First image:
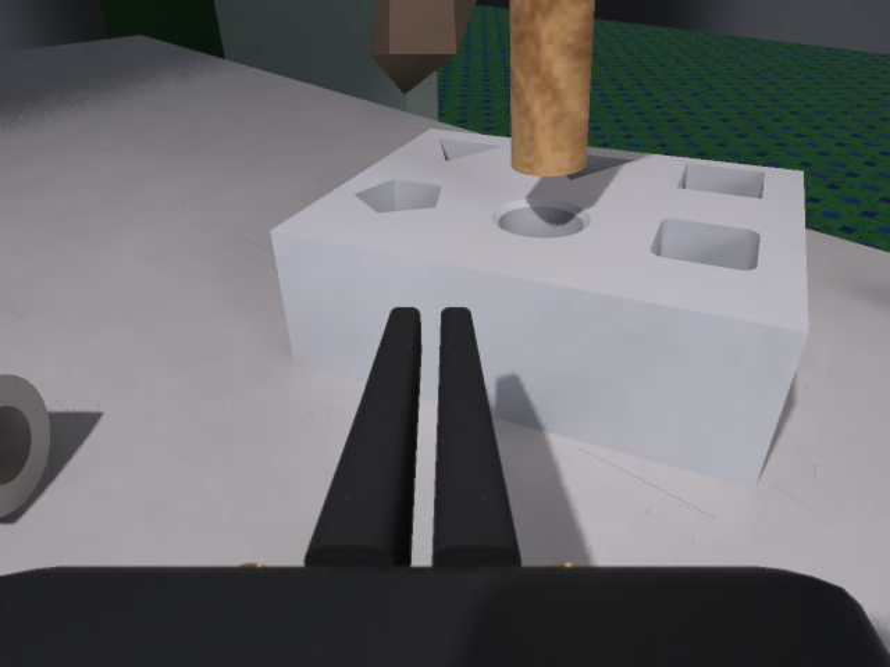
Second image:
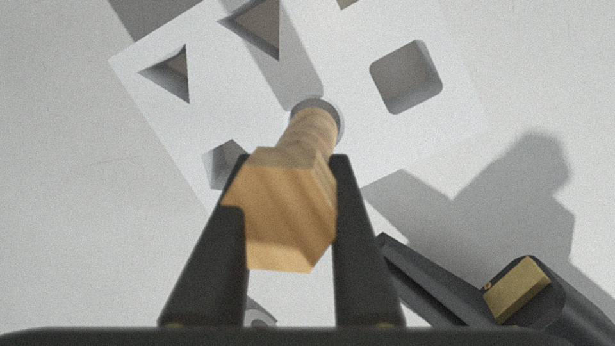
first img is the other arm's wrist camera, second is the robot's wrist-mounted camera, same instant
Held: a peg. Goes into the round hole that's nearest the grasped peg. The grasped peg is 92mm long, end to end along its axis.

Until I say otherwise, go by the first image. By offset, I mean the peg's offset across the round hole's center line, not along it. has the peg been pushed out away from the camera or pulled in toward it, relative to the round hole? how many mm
pushed out away from the camera, 0.8 mm

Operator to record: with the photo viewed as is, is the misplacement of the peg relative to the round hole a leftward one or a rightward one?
Rightward

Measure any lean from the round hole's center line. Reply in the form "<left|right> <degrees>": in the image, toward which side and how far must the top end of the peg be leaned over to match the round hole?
right 3

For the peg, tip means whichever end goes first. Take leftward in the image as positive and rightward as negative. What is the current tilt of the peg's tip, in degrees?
-3°

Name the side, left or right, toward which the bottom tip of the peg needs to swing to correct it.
left

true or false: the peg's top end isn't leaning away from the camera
false
